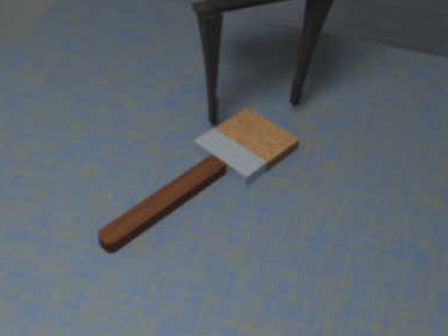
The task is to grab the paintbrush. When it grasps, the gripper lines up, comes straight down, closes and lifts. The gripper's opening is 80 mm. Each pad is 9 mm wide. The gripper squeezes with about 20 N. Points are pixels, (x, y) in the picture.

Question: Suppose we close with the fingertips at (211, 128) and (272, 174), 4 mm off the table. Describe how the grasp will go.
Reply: It's held firmly, and lifts cleanly.
